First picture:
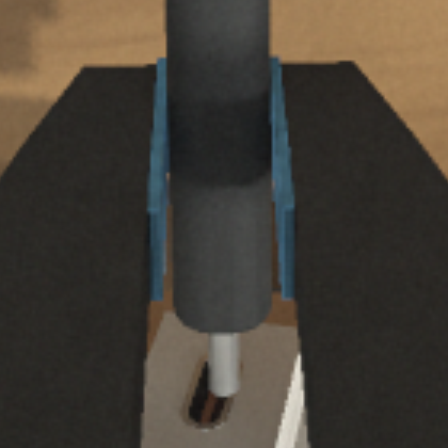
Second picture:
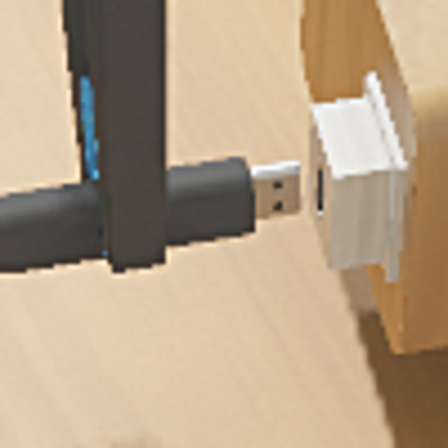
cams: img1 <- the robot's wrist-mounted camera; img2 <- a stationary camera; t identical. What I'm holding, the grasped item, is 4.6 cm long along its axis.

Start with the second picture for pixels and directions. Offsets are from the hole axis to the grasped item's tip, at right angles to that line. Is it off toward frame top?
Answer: Yes
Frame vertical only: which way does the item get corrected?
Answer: Toward the bottom
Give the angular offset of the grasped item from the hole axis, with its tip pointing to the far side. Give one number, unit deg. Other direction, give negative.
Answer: 0
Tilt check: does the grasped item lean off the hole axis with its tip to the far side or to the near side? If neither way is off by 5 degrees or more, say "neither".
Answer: neither
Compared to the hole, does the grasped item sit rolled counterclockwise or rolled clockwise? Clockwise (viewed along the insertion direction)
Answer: counterclockwise
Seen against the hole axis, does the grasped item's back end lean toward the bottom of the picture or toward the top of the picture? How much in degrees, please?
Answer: 0 degrees
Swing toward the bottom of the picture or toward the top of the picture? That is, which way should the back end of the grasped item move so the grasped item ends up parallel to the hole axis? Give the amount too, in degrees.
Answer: 0 degrees
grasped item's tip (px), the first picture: (223, 365)
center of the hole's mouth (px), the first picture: (212, 389)
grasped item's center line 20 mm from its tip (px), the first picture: (220, 160)
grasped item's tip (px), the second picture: (299, 186)
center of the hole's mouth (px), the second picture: (320, 189)
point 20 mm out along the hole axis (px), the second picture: (176, 212)
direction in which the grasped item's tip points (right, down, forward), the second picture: [0.98, -0.17, 0.08]
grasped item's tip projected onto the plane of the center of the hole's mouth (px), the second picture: (318, 183)
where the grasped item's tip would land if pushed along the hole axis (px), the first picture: (224, 390)
